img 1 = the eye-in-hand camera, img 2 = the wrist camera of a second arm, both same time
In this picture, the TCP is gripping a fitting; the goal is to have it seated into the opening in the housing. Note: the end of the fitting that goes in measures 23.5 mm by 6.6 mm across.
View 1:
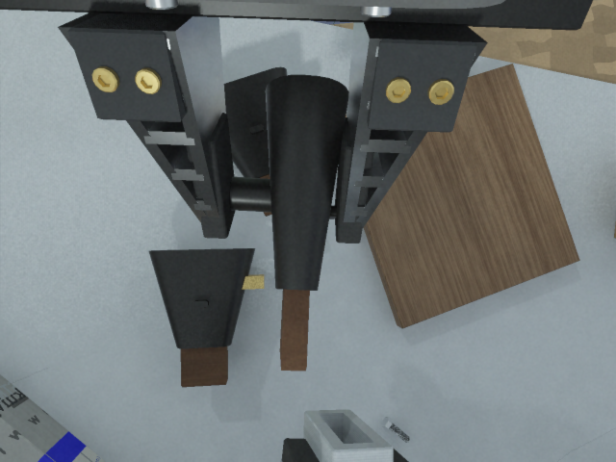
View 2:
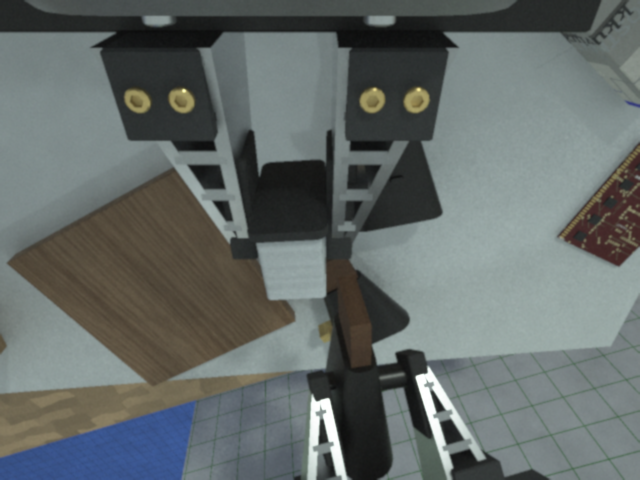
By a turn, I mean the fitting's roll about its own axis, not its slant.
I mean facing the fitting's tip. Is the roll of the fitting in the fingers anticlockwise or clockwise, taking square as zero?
clockwise
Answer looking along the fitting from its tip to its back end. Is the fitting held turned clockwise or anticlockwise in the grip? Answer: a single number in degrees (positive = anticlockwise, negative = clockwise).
-5
